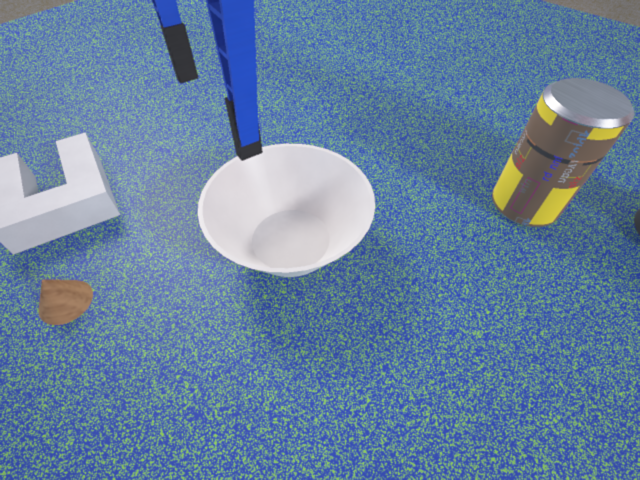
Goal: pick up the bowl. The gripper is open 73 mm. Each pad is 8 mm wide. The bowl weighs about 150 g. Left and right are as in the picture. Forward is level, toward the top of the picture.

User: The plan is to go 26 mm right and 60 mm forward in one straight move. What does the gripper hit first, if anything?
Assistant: Nothing
